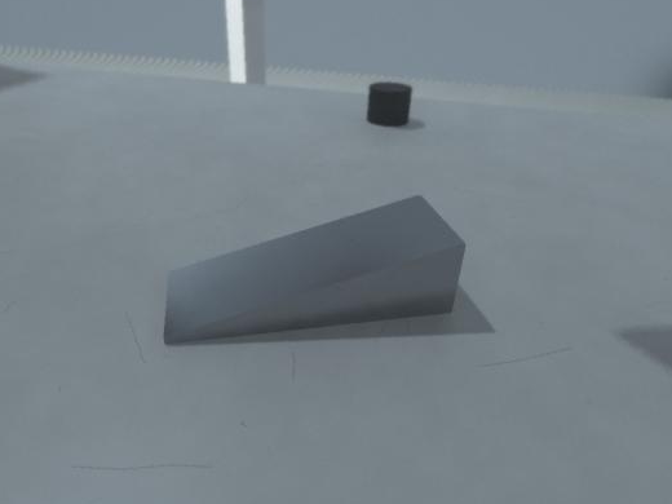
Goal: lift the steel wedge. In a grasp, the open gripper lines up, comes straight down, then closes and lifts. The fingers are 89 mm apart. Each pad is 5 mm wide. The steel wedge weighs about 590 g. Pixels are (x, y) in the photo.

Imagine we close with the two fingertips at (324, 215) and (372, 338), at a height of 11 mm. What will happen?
It's held firmly, and lifts cleanly.
